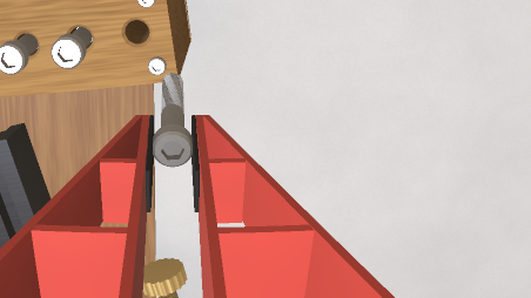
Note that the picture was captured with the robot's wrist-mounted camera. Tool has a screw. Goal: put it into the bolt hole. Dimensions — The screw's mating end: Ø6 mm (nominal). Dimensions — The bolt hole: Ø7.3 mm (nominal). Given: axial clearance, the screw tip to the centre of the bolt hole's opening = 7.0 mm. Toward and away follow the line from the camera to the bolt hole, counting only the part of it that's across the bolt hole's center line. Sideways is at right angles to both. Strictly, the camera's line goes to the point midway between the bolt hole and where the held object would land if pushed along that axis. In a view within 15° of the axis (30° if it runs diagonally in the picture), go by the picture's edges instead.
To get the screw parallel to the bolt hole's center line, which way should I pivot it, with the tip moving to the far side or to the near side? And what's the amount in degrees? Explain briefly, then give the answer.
Tip at [172, 81]
30 mm back along its center line: [172, 129]
If it were straight, that would be at [158, 122]
The difference has a component of 0.3 px to the far side
At about 3.78 px/mm, that's 0.3 / 3.78 = 0.1 mm
Its back end leans asin(0.1 / 30) = 0° that way
Answer: 0°
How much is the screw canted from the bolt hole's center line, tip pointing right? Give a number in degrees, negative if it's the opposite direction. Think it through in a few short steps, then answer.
Tip at [172, 81]
30 mm back along its center line: [172, 129]
If it were straight, that would be at [158, 122]
The difference has a component of 15.3 px right
At about 4.14 px/mm, that's 15.3 / 4.14 = 3.7 mm
Its back end leans asin(3.7 / 30) = 7° that way, so its tip points left
Answer: -7
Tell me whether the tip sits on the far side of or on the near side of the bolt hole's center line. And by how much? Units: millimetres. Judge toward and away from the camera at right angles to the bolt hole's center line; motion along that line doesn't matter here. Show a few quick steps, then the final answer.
Tip at [172, 81], bolt hole at [136, 32]
Gap along the axis ≈ 7.0 mm
Pushed straight in, it lands at [175, 74]
Its miss has a component of 20.9 px to the far side
Scale that way ≈ 3.22 px/mm
Offset = 20.9 / 3.22 = 6.5 mm
Answer: 6.5 mm to the far side
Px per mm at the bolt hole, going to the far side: 3.3
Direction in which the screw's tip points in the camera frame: [0.00, -0.31, 0.95]
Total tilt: 7°
